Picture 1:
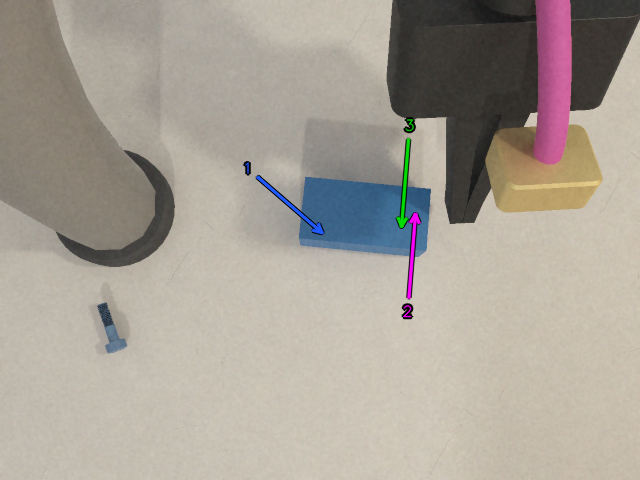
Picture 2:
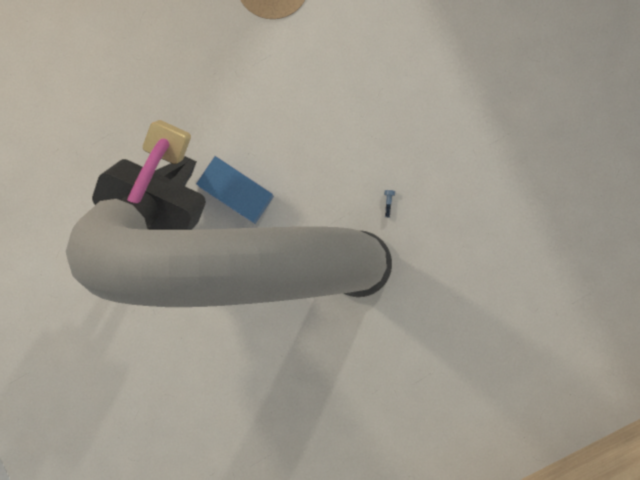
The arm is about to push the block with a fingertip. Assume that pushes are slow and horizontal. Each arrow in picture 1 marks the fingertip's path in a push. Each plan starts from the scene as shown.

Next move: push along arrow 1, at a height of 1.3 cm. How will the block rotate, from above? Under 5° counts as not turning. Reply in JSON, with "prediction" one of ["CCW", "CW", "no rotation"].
{"prediction": "CCW"}

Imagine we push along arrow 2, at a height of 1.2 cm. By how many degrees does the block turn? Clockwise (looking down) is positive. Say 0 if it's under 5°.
-50
